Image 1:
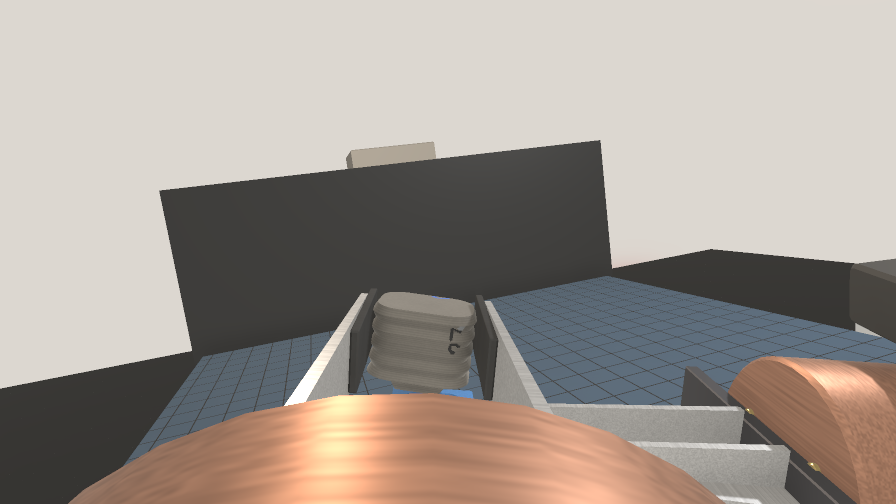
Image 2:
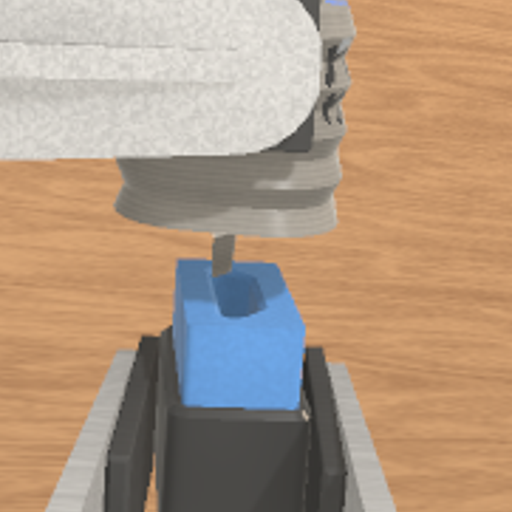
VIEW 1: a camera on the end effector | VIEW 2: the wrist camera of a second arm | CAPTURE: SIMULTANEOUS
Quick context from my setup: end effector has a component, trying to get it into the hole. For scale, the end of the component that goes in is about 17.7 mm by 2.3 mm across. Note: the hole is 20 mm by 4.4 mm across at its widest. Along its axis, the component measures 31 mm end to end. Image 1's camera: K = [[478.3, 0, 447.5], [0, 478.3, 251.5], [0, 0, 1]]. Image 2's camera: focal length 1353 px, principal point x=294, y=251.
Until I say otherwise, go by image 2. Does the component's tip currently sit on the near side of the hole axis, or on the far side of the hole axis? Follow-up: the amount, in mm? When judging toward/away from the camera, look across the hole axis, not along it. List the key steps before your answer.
Image 2: tip at x=224, y=259, hole at x=236, y=291
Image 1: tip at x=416, y=391, hole at x=432, y=396
Let g be the gap along the axis, d the offset away from image 2's camera, and s the offset to the right in image 2
s ≈ -1.6 mm
In image 2 it looks 3.6 mm out along the axis: 0.97 g + 0.26 d = 3.6
In image 1 it looks -5.7 mm across the axis (right is positive): -1.0 d + 0.06 s = -5.7
Solving: g = 2.2 mm, d = 5.6 mm
Answer: far side, 5.6 mm
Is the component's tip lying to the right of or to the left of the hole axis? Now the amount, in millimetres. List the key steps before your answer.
Tip at x=224, y=259, hole at x=236, y=291
Gap along the axis ≈ 2.2 mm
Pushed straight in, it lands at x=222, y=277
Its miss has a component of 14.2 px left
Scale that way ≈ 8.77 px/mm
Offset = 14.2 / 8.77 = 1.6 mm
Answer: left, 1.6 mm
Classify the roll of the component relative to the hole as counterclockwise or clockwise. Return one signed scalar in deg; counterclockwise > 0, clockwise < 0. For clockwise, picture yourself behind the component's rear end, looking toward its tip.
-7
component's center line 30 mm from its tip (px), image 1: x=426, y=305
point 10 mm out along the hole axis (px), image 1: x=434, y=368
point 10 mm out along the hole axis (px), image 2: x=242, y=203
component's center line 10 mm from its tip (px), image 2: x=230, y=174
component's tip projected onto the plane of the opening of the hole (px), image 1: x=416, y=397
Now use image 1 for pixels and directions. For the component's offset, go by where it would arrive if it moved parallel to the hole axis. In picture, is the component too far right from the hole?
No
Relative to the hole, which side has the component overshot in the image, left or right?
Left
